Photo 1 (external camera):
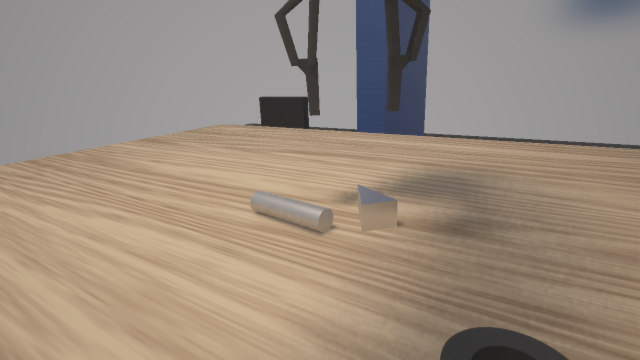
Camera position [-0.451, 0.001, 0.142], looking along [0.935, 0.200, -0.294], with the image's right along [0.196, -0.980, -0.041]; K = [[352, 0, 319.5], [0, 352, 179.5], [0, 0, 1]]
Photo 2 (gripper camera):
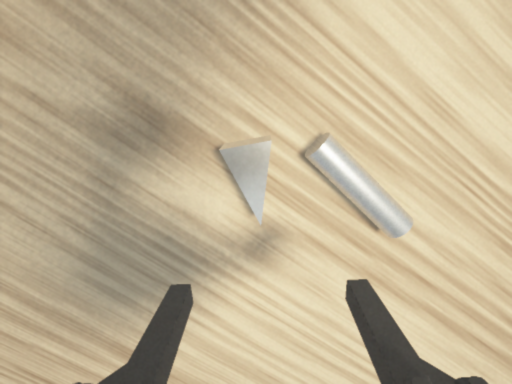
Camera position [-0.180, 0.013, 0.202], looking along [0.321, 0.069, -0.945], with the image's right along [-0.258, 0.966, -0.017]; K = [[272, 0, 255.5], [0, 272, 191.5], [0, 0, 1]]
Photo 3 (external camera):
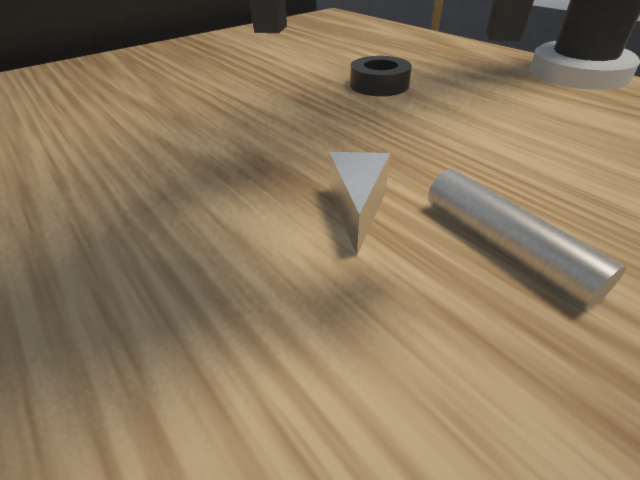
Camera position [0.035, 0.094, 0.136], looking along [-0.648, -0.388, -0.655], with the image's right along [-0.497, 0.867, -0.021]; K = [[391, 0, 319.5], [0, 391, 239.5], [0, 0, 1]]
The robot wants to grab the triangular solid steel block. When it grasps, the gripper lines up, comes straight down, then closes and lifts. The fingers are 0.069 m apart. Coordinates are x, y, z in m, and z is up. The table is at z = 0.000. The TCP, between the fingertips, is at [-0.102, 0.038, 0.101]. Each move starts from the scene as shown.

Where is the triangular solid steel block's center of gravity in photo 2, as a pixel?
[251, 169]

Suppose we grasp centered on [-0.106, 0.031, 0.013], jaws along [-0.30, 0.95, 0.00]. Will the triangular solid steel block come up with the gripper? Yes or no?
Yes

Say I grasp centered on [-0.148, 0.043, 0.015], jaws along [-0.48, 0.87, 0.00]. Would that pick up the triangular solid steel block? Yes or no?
No

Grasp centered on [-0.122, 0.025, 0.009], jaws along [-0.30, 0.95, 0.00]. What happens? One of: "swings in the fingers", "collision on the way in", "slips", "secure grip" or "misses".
secure grip

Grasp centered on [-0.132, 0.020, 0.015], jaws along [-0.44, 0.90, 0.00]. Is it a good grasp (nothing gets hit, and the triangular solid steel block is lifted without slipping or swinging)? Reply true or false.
false

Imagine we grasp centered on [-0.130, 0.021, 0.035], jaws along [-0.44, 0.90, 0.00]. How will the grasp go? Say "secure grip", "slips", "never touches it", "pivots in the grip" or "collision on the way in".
never touches it

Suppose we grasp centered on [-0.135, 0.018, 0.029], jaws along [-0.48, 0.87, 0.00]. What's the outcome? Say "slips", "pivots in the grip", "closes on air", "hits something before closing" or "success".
closes on air

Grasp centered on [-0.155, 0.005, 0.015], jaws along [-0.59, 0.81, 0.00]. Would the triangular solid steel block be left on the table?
Yes.
